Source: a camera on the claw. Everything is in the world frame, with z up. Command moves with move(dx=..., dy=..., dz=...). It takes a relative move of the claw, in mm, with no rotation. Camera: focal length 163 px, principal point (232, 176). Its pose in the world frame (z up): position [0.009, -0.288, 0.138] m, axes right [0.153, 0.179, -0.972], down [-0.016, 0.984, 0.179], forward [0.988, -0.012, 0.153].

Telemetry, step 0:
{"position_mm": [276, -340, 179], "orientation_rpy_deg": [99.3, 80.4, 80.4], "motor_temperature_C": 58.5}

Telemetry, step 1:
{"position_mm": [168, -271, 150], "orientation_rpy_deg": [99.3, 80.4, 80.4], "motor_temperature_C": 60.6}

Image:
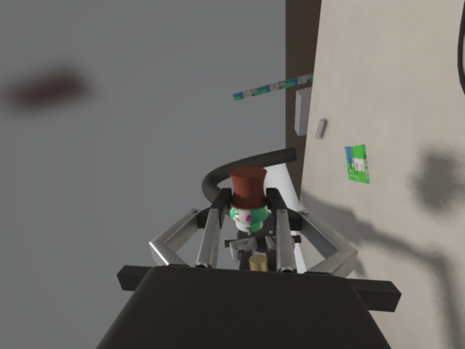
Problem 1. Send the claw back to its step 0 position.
move(dx=108, dy=-69, dz=29)

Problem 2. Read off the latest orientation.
[99.3, 80.4, 80.4]

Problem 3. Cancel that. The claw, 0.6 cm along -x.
move(dx=-6, dy=0, dz=0)
